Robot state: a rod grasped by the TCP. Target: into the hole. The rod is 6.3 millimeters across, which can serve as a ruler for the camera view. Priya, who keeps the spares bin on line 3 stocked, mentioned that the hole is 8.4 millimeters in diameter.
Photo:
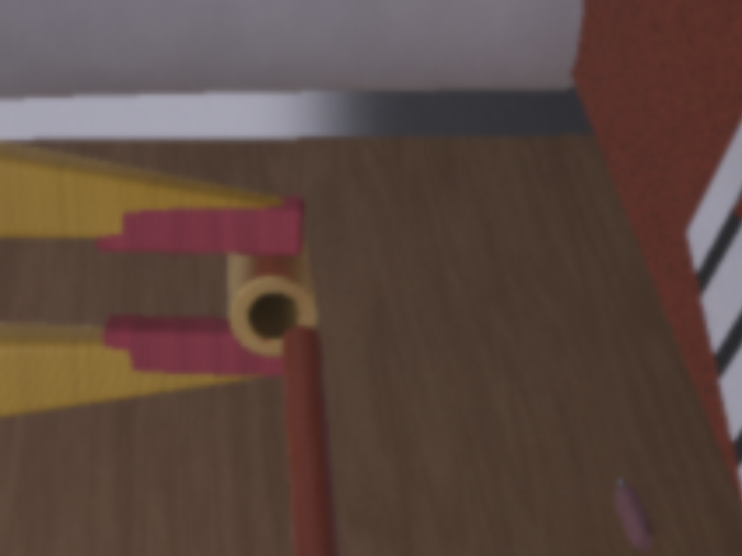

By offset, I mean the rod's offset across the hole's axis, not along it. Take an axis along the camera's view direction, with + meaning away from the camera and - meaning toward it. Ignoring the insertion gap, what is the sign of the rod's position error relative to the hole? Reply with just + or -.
-
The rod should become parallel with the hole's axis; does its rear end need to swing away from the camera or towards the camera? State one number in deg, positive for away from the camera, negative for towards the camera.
-20
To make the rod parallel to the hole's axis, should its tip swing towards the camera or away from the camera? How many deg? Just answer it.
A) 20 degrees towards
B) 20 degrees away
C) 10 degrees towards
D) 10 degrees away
B
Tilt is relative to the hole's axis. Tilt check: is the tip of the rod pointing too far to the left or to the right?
right
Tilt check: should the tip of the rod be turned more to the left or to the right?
left
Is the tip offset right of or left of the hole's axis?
Right
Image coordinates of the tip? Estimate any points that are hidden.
(301,337)
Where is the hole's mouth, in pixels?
(274,317)
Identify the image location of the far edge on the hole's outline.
(277,340)
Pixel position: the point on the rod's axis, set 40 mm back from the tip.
(316,544)
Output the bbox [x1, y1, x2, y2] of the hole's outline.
[248, 294, 299, 341]
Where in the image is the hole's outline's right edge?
(299,314)
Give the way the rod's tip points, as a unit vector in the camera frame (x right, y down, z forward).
[-0.07, -0.75, 0.66]
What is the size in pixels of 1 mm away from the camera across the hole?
5.6
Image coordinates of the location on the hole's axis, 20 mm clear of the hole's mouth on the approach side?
(280,371)
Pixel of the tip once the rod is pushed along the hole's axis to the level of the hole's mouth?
(296,307)
